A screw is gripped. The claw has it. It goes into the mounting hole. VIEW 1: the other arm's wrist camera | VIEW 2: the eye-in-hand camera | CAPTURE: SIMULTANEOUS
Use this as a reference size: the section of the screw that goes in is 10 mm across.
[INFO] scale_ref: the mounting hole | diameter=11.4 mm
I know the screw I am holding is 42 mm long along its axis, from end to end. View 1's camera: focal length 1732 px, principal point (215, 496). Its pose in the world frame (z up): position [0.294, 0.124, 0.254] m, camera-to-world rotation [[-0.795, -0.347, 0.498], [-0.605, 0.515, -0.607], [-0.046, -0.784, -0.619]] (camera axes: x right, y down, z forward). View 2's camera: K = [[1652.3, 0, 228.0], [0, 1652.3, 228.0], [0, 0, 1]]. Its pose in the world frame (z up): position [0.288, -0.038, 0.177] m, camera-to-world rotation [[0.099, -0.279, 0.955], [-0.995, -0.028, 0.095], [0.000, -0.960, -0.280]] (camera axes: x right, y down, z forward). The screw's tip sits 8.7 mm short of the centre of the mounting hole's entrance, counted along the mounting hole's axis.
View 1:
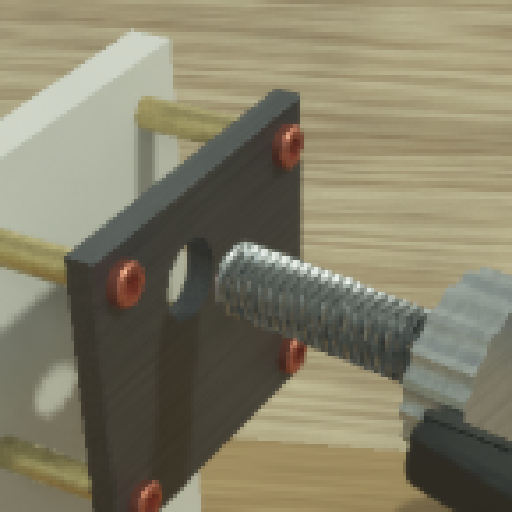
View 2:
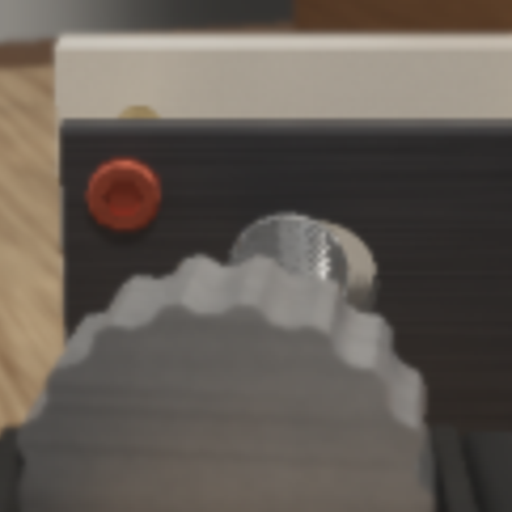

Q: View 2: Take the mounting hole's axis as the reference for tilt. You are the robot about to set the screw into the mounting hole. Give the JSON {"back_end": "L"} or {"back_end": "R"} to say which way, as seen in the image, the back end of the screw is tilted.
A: {"back_end": "L"}

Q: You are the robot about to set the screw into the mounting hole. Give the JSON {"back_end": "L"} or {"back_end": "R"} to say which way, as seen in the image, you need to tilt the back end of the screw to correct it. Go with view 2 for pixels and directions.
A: {"back_end": "R"}
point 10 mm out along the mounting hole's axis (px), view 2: (317, 324)
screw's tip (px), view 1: (236, 276)
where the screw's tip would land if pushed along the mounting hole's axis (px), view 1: (180, 261)
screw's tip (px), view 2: (289, 270)

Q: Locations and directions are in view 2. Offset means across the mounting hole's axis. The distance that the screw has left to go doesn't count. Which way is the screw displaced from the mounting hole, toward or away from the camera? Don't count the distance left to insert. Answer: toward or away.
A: toward

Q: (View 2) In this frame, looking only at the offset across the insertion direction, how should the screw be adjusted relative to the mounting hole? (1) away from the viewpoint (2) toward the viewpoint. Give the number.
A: 1
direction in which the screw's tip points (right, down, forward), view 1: [-0.78, -0.37, 0.51]
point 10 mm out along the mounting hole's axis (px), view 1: (254, 298)
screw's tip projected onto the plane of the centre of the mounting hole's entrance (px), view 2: (286, 239)
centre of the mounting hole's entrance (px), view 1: (191, 279)
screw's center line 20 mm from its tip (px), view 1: (362, 326)
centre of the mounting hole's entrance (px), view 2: (311, 285)
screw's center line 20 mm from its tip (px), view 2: (262, 360)

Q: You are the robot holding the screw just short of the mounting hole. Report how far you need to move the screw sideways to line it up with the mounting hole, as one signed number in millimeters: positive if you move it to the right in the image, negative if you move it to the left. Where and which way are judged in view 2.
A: +1.7 mm

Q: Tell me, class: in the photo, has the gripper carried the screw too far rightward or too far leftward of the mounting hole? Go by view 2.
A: It has carried it too far leftward.
